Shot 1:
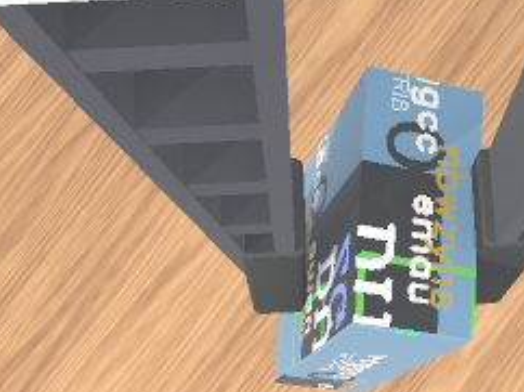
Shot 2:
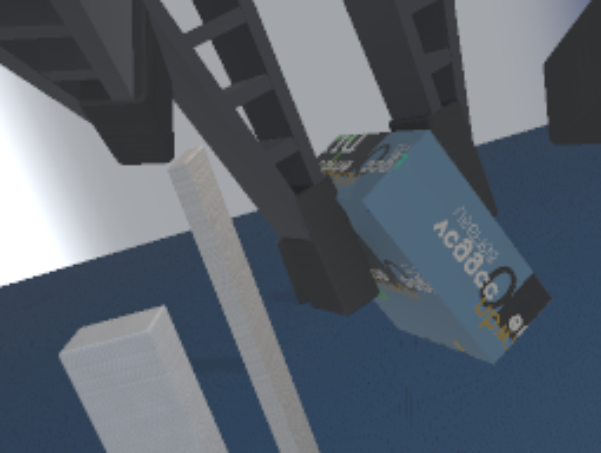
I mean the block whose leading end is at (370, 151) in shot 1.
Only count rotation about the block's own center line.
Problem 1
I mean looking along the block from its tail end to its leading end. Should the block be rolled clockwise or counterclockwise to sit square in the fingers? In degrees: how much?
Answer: 16.3 deg counterclockwise
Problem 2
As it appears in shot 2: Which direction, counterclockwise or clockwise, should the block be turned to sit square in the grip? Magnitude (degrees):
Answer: 16.3 deg clockwise
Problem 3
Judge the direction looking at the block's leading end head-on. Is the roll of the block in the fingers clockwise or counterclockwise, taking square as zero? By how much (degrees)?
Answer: 16.3 deg counterclockwise
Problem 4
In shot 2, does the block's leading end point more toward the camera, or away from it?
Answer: Toward
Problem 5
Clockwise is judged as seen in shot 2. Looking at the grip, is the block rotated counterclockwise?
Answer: Yes
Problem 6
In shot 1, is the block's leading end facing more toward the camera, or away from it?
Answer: Away
